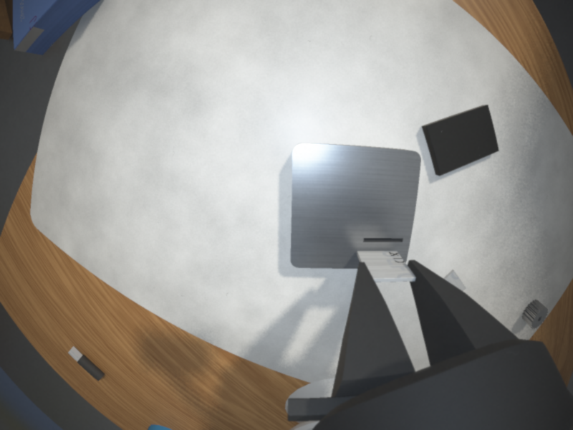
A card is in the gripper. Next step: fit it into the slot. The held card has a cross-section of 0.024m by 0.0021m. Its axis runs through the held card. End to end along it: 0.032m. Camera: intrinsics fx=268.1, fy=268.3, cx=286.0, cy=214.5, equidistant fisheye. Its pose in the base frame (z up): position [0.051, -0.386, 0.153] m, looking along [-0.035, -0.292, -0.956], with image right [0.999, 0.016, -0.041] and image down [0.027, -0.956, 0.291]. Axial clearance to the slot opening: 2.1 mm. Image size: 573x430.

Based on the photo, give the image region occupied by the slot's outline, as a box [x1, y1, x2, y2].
[363, 237, 403, 242]

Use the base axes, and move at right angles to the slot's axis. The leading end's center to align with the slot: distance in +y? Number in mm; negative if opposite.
7.0

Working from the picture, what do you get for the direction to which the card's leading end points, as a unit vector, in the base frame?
[0.04, -0.02, -1.00]

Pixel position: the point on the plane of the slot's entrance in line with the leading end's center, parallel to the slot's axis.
(376, 251)

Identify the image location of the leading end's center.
(377, 252)

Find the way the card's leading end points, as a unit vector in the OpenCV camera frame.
[0.08, -0.28, 0.96]

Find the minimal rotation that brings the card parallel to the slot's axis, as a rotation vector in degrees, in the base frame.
[1, 2, 0]

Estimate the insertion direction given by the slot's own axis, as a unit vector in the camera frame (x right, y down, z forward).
[0.04, -0.29, 0.96]

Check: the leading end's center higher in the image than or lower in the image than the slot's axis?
Lower

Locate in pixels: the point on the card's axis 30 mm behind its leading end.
(391, 278)

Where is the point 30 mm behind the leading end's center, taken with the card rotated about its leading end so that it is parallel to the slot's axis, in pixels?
(393, 278)

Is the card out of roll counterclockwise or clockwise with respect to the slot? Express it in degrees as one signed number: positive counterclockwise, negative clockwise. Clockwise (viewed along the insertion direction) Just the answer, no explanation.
1

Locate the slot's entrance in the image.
(383, 240)

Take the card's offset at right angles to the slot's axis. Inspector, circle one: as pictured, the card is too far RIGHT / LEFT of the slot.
Left

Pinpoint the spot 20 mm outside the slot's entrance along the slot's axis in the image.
(394, 254)
